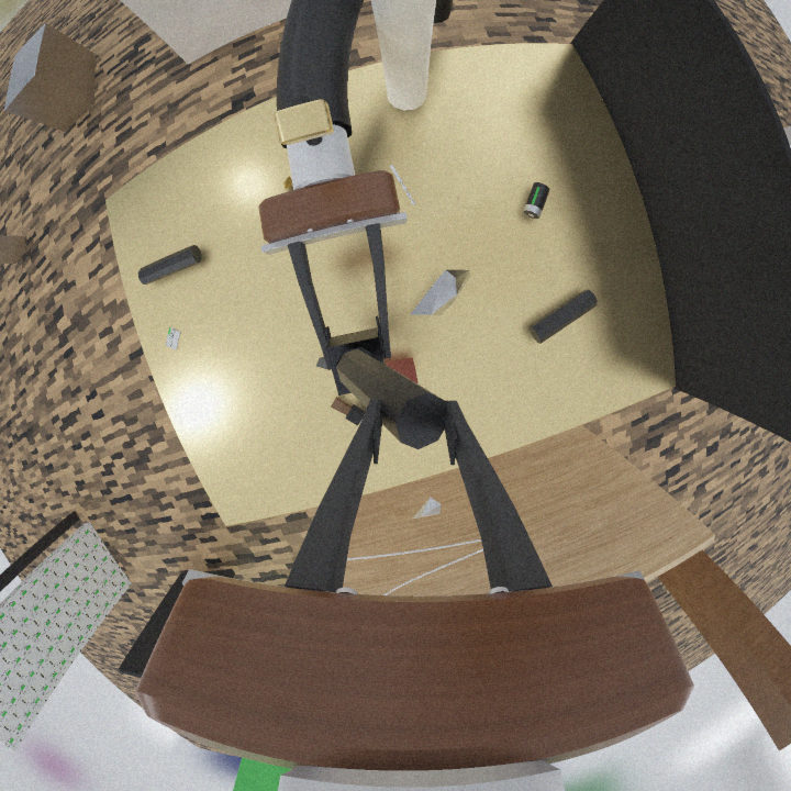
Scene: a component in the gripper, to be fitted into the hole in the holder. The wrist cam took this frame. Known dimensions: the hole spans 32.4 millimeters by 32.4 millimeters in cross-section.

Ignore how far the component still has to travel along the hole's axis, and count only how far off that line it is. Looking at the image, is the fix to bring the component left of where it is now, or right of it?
The fix is to bring it right.

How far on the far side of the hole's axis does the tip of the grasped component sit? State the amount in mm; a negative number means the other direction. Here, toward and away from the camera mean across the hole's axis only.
-4.4

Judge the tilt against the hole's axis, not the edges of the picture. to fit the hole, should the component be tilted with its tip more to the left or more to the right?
right

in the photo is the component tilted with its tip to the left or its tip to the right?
left

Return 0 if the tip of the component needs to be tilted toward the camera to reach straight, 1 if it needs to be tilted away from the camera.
0
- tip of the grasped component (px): (355, 368)
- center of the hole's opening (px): (357, 367)
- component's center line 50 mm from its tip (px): (378, 386)
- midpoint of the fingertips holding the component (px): (413, 412)
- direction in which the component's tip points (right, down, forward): [-0.40, -0.30, 0.87]

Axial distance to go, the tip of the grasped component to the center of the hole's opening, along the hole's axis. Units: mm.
Can't tell exactly at this size: about 0 to 19 mm. A closer look would settle it.
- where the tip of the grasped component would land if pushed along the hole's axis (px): (356, 361)
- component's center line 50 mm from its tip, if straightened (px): (350, 395)
